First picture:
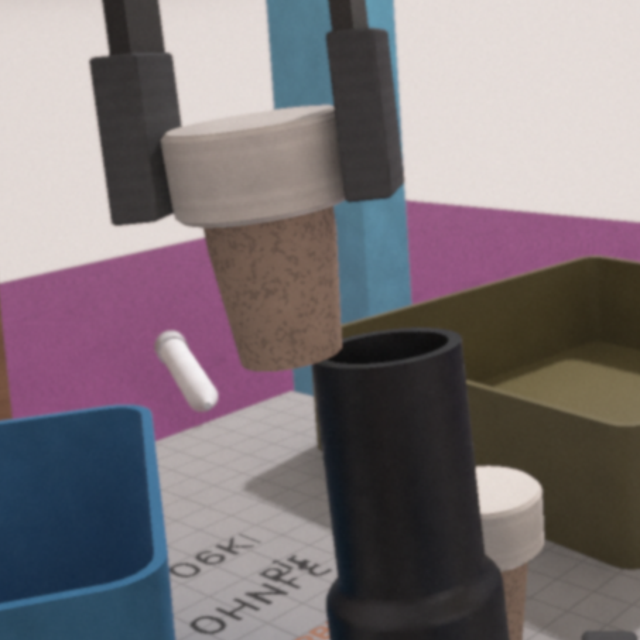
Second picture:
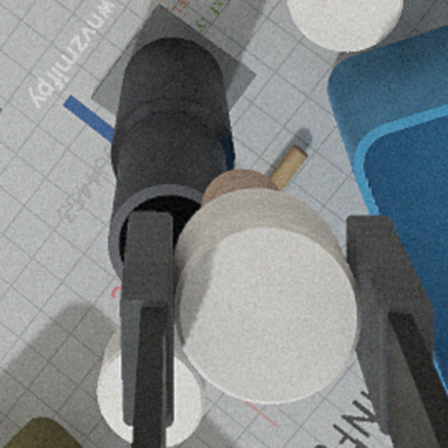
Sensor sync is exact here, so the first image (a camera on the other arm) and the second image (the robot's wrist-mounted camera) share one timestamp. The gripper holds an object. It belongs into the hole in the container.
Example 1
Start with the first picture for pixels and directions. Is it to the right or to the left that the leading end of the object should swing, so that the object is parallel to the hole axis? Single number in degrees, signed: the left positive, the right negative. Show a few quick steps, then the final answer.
Leading end at [291, 354]
30 mm back along its center line: [264, 188]
If it were straight, that would be at [271, 186]
The difference has a component of 6.8 px to the left
At about 5.84 px/mm, that's 6.8 / 5.84 = 1.2 mm
Its tail end leans asin(1.2 / 30) = 2° that way, so its leading end points to the right
=> +2
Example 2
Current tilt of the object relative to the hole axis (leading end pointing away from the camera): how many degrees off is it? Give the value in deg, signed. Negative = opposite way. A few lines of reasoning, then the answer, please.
If it were straight, the object would be seen about 77° from end-on
It's seen about 74° from end-on
Its tail end leans 77 - 74 = 3° nearer to the camera, so its leading end points further from the camera
=> +3
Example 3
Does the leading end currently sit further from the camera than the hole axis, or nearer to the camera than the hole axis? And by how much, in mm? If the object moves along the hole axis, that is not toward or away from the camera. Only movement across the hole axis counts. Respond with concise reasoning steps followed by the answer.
The first picture: leading end at [291, 354], hole at [386, 346]
The second picture: leading end at [243, 210], hole at [171, 246]
Let g be the gap along the axis, d the offset away from the first picture's camera, and s the offset to the right in the first picture
s ≈ -17.0 mm
In the first picture it looks 0.9 mm out along the axis: 0.97 g + 0.23 d + 0.01 s = 0.9
In the second picture it looks -7.6 mm out along the axis: 0.47 g + 0.86 d + 0.19 s = -7.6
Solving: g = 2.7 mm, d = -6.5 mm
=> 6.5 mm nearer
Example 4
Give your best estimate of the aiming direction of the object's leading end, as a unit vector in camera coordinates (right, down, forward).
[0.13, 0.98, 0.15]
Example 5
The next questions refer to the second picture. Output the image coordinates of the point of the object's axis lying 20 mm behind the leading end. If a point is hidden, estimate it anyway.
[253, 253]
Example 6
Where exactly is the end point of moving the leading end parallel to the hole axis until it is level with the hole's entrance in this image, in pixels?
[242, 204]
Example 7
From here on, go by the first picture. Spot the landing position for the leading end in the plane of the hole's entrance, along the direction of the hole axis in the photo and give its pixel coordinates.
[293, 368]
